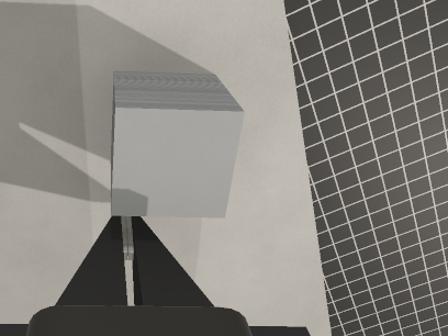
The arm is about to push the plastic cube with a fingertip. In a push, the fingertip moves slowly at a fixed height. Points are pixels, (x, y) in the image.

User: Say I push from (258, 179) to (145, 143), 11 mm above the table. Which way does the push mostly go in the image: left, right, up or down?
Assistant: left

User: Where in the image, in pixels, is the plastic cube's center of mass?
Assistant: (166, 140)

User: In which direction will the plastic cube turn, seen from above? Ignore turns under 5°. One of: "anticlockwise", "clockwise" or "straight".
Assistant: clockwise
